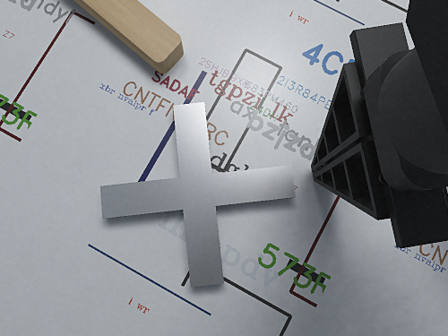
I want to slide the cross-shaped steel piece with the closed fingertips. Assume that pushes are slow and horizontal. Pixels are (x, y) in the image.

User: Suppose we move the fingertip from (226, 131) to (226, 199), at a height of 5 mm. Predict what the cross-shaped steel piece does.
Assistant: It slides, and turns clockwise by about 15° (seen from above).
